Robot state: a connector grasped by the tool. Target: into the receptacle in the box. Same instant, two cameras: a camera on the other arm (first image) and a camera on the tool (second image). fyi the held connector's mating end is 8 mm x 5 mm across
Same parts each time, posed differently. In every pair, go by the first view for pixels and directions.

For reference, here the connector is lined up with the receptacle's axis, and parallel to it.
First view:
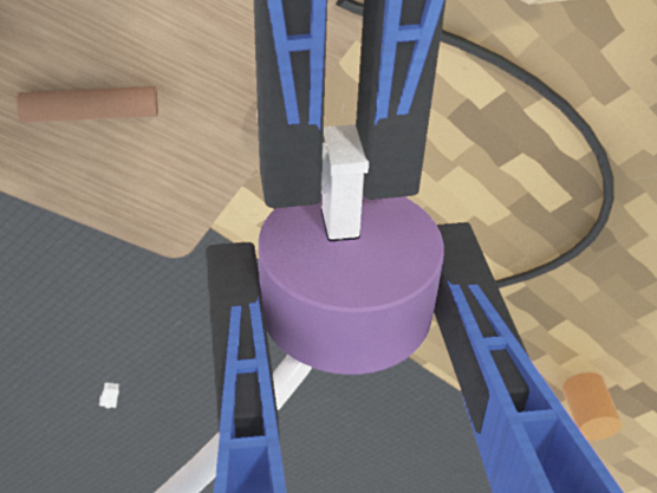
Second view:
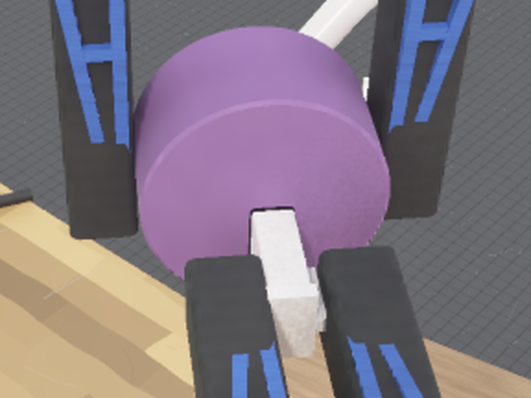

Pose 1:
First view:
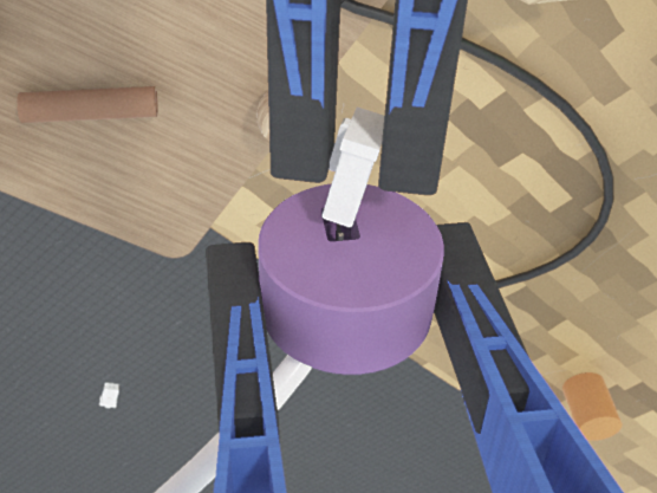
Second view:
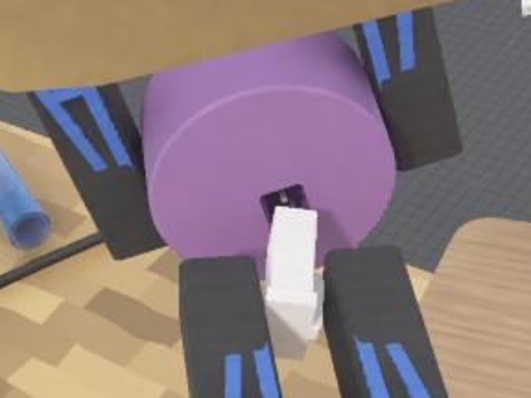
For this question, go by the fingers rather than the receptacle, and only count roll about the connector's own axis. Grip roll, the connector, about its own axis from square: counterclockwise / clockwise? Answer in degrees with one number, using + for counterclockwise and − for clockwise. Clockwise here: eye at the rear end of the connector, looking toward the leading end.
-5
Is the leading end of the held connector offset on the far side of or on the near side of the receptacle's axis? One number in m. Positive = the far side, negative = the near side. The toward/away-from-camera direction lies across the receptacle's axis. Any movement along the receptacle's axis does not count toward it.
-0.0002
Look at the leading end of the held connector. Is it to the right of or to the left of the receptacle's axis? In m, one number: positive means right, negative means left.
0.0001

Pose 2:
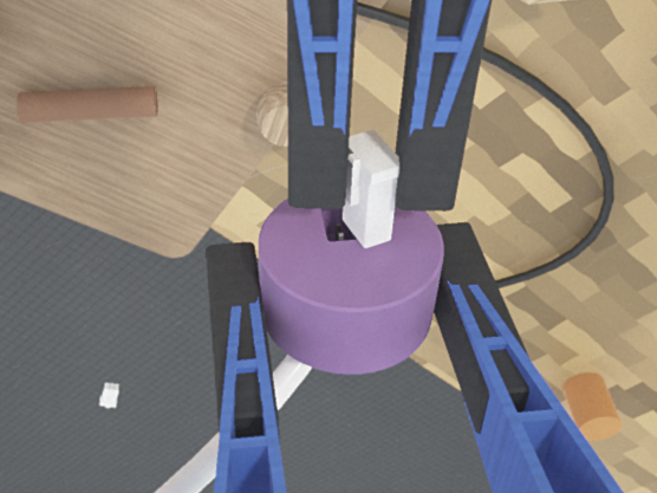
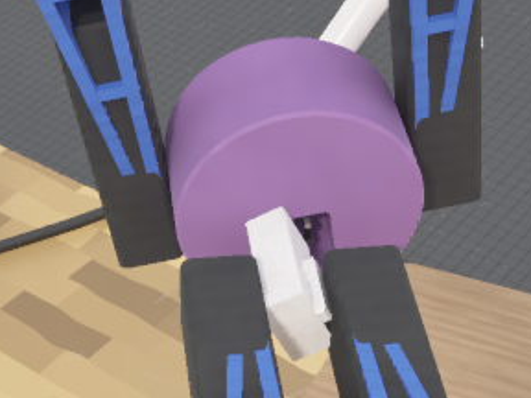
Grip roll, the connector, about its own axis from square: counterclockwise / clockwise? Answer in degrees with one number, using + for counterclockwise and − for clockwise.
27
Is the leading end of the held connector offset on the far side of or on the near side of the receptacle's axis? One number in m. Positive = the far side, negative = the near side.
-0.0014
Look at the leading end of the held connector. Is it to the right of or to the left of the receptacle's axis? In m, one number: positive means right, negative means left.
0.0043

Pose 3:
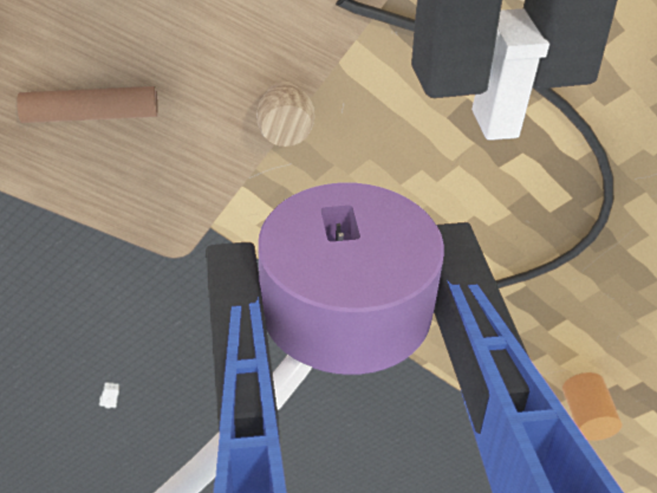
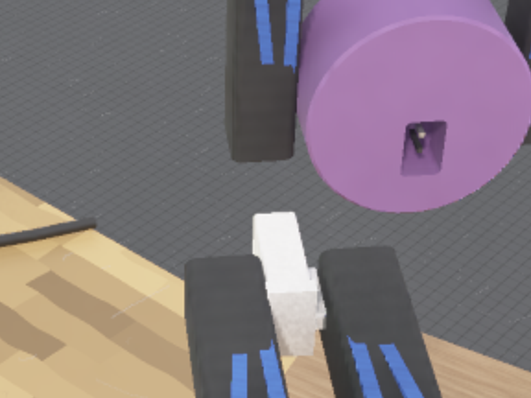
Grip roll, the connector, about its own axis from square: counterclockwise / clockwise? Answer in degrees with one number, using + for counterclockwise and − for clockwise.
0
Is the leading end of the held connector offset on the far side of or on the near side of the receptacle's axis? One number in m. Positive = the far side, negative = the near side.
0.0066
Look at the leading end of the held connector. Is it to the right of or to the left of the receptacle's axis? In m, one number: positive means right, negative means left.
0.0218
